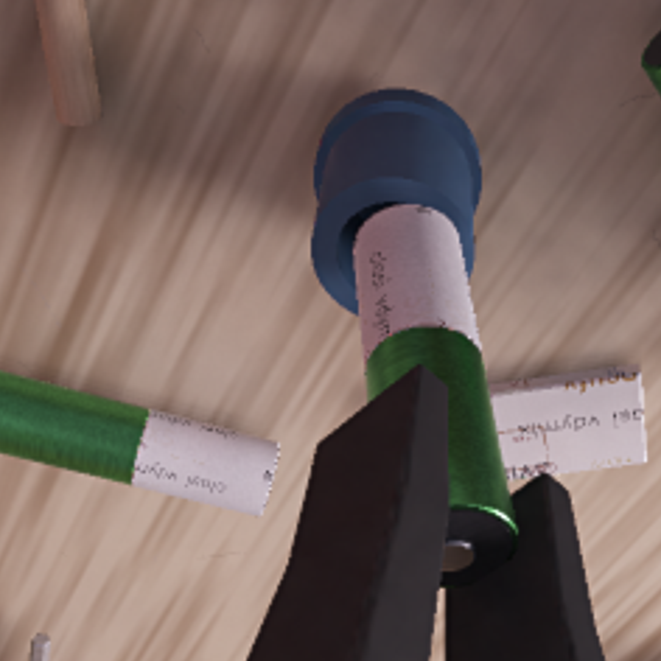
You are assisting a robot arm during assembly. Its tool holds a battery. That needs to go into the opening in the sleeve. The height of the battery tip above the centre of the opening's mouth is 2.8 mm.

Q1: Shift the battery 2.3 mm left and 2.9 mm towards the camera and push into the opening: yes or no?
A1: No. That move goes the wrong way. Swing the battery's back end 7° left and 8° towards the camera, pivoting on its leading end. Shift the battery 2.3 mm left and 2.9 mm away from the camera. Then slide it straight in.
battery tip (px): (406, 248)
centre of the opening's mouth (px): (392, 254)
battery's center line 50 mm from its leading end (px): (438, 465)
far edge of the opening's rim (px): (390, 303)
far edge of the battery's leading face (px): (403, 290)
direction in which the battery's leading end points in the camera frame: [-0.11, -0.75, 0.65]
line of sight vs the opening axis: 29°
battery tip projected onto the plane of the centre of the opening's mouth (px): (406, 240)
